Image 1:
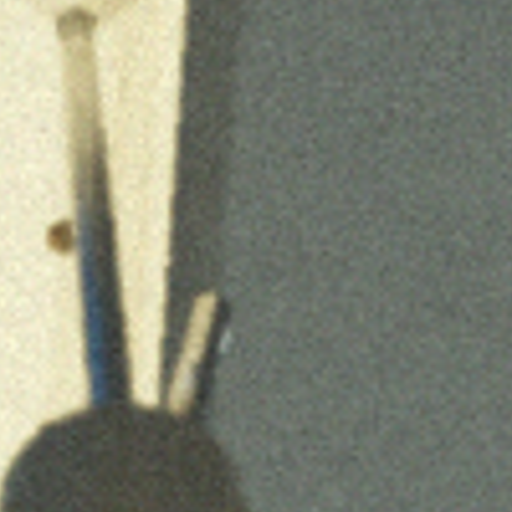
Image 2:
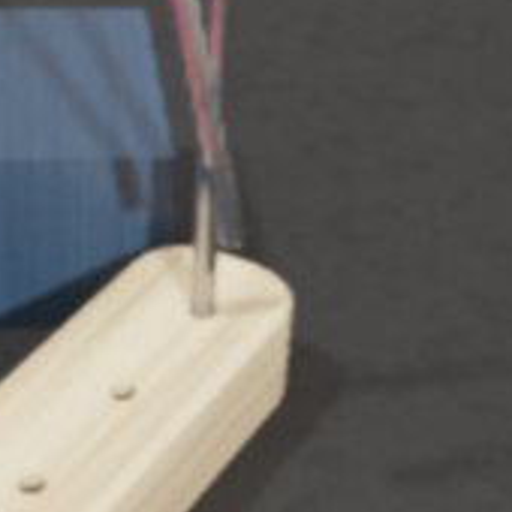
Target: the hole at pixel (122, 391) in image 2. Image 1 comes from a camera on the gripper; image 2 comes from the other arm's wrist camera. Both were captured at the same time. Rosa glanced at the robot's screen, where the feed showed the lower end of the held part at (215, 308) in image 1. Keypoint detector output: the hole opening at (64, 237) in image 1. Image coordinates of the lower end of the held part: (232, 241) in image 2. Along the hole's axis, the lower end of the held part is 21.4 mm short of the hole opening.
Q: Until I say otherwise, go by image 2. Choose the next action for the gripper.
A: Swing the held part's back end 13° right, pivoting on its tip. Shift the held part 11.2 mm left and 1.3 mm to the far side. Then slide it straight in.
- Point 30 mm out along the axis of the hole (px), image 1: (75, 402)
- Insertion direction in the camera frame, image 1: [0.12, -0.39, 0.91]
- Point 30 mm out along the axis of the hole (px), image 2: (127, 157)
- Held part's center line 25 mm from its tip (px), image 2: (186, 22)
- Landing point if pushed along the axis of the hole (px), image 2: (221, 402)
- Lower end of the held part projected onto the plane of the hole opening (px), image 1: (195, 197)
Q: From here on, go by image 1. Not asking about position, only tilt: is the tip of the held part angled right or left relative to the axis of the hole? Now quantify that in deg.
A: Right, 12°
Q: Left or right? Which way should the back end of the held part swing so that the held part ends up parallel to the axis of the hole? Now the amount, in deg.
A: Right, 12°
